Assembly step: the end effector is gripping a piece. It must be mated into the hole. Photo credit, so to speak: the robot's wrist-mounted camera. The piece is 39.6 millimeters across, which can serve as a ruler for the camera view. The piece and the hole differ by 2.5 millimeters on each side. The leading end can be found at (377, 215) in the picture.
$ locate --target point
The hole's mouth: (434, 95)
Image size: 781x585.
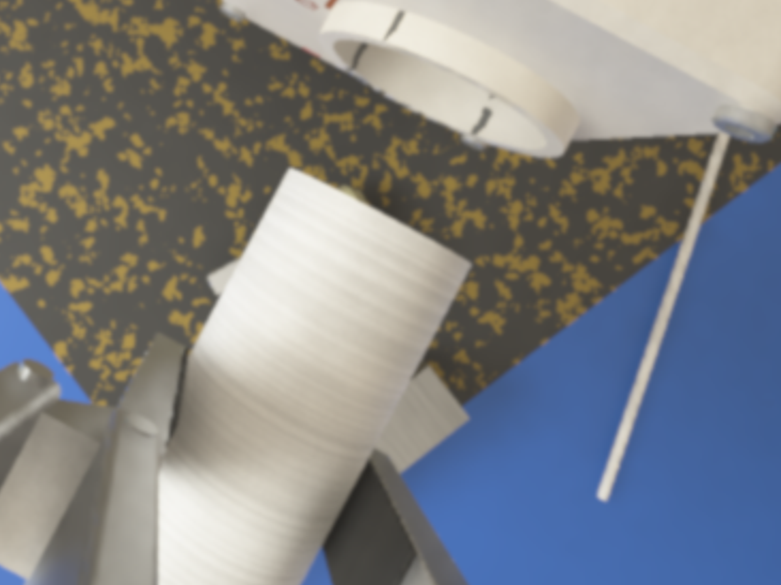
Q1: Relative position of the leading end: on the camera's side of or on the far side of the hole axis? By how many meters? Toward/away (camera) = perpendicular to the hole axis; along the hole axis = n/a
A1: far side, 0.003 m
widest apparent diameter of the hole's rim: 235 px
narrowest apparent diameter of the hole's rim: 47 px
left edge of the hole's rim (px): (333, 47)
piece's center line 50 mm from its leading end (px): (258, 437)
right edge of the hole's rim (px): (542, 147)
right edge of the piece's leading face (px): (470, 264)
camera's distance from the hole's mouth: 15.4 cm
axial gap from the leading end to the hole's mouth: 0.026 m
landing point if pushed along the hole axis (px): (438, 100)
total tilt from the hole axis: 0.1 degrees
